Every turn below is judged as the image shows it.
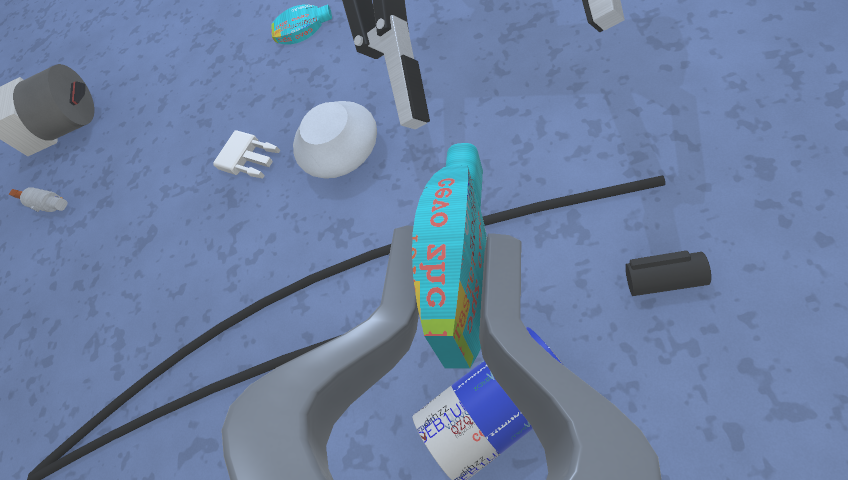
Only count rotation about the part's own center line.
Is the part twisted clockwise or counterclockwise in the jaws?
Counterclockwise
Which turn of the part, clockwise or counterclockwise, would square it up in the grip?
Clockwise
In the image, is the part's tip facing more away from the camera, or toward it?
Away
